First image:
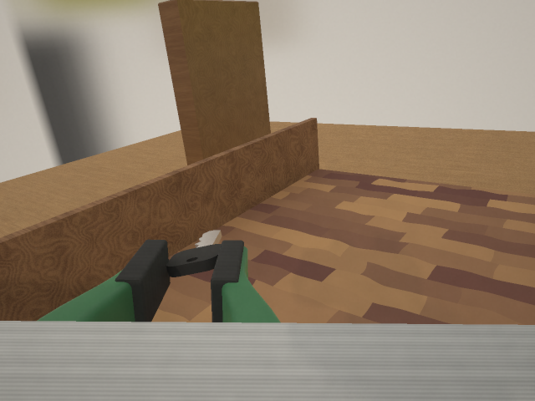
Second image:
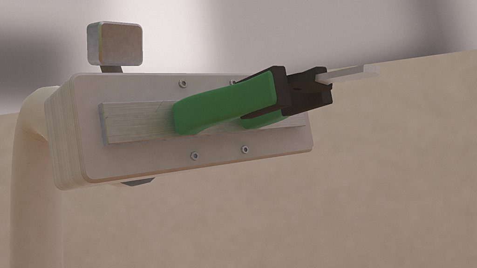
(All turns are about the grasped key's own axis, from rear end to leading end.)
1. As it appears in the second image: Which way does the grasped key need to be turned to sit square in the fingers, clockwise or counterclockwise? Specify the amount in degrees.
12 deg counterclockwise
